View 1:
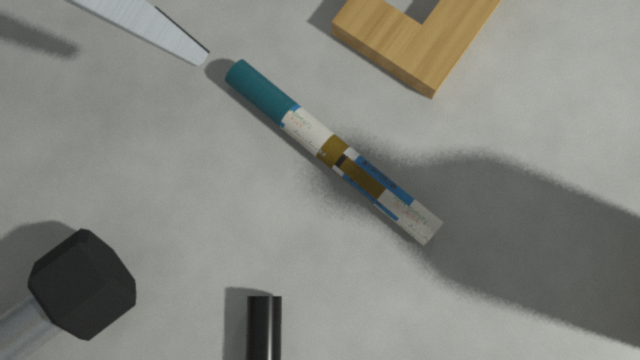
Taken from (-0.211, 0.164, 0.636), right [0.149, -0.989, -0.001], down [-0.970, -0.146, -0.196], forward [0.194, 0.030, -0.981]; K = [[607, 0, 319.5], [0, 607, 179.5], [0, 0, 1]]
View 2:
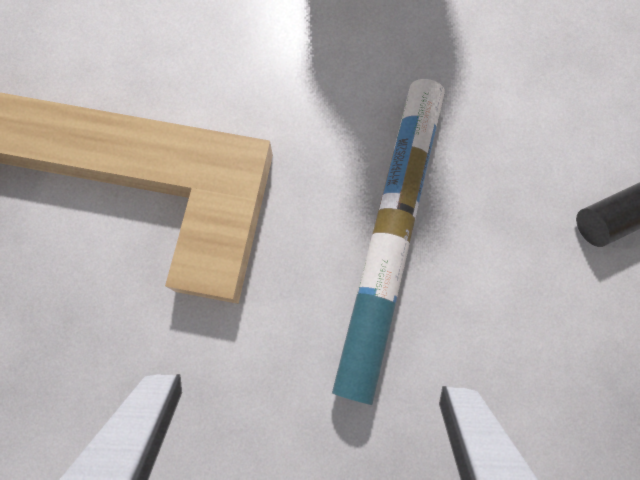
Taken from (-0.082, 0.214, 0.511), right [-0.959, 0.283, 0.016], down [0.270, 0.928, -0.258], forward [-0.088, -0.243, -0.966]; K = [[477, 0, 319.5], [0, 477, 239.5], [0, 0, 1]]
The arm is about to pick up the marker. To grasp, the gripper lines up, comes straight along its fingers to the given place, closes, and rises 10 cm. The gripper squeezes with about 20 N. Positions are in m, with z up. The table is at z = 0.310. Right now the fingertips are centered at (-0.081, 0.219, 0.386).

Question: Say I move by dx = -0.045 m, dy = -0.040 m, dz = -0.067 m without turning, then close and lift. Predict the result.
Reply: It's held firmly, and lifts cleanly.

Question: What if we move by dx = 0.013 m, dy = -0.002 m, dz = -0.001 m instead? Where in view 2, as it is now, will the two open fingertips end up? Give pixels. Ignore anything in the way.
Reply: (127, 389) and (386, 400)

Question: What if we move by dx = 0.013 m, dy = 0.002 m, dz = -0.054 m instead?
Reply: (188, 394) and (370, 402)

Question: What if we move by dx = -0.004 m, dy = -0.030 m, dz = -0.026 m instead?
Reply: (196, 281) and (399, 291)

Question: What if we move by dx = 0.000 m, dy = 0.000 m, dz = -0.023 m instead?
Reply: (201, 380) and (420, 390)

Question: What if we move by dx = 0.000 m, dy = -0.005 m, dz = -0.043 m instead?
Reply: (211, 363) and (402, 372)

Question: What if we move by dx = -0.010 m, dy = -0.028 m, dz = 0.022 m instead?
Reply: (175, 244) and (465, 258)

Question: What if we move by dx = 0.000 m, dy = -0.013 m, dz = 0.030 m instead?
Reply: (126, 319) and (456, 334)
